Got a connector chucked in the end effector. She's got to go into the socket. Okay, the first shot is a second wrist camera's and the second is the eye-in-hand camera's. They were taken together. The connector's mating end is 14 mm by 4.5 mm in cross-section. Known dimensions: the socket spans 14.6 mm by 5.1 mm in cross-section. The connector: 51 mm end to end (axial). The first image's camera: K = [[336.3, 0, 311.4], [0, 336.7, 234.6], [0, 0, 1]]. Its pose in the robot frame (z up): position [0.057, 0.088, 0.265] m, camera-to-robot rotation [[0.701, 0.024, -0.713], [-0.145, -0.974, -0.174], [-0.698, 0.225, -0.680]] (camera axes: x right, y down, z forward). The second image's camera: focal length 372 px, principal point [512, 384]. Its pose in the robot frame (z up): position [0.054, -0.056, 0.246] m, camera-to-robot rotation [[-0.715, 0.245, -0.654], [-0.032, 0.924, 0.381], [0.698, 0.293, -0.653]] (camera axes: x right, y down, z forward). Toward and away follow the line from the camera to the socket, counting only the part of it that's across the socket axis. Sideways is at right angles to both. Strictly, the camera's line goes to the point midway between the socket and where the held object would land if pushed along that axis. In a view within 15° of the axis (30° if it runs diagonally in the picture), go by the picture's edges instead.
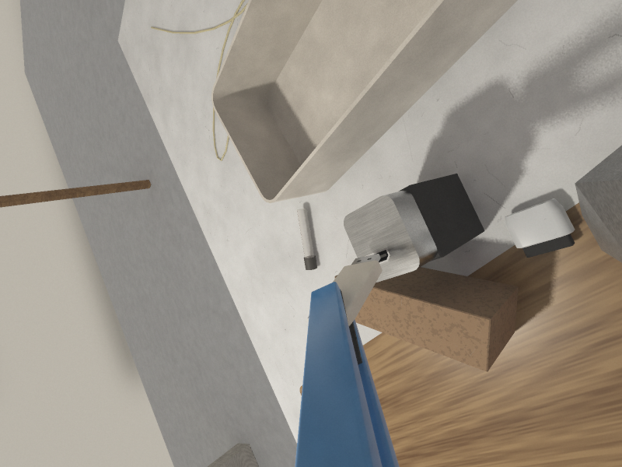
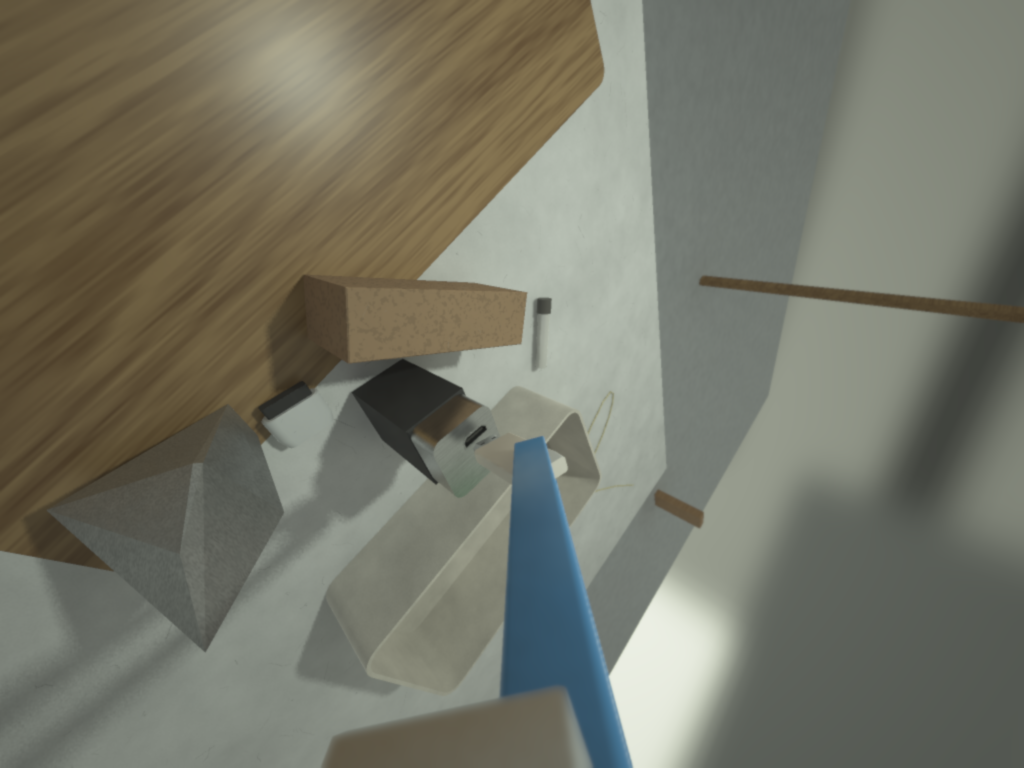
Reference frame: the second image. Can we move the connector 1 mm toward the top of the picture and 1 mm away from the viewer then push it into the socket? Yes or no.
No. That move goes the wrong way. Swing the connector's rear end 19 degrees away from the viewer, pivoting on its tip. Turn it 11 degrees anticlockwise, as seen from its rear end. Shift the connector 1 mm toward the top of the picture and 1 mm toward the viewer. Then guide it straight in.
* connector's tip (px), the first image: [368, 259]
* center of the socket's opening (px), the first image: [377, 258]
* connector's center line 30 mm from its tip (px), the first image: [346, 293]
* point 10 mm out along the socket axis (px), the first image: [366, 263]
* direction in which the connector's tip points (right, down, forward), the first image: [0.47, -0.46, 0.75]
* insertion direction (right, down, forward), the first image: [0.70, -0.23, 0.68]
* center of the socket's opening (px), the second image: [475, 435]
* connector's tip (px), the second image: [485, 442]
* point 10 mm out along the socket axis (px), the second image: [488, 443]
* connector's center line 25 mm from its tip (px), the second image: [511, 456]
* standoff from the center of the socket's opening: 7 mm
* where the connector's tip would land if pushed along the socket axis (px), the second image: [476, 437]
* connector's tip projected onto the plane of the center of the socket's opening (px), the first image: [376, 255]
